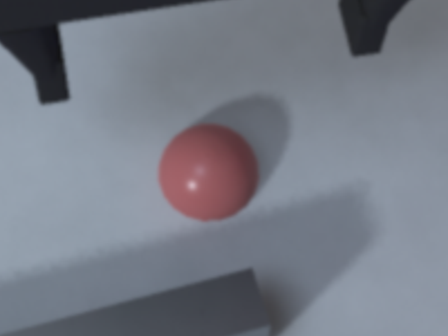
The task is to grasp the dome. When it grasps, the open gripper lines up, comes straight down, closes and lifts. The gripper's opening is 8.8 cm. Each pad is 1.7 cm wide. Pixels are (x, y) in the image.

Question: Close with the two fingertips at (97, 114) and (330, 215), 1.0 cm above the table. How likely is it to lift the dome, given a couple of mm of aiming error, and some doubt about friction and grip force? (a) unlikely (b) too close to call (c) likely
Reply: b
